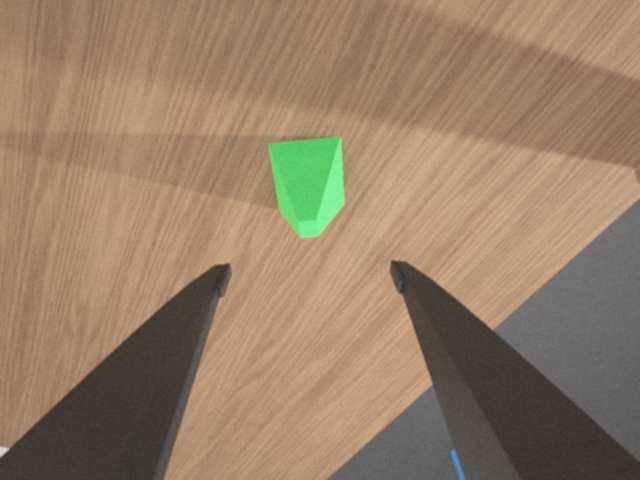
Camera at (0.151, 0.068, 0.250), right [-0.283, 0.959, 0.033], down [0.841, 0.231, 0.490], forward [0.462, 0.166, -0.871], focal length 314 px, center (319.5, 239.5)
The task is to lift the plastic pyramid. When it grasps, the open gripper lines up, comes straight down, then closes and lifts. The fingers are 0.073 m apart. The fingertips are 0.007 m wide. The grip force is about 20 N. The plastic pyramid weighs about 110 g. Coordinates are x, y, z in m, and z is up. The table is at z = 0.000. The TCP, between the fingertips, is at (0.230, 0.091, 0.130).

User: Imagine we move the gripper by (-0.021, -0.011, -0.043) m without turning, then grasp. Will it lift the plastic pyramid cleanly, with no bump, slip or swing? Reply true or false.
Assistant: false

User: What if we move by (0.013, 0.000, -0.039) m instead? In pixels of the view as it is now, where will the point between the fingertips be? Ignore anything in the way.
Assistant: (304, 246)

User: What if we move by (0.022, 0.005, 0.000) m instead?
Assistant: (308, 304)

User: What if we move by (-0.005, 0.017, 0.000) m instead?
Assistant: (348, 266)

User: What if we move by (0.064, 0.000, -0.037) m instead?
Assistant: (284, 313)
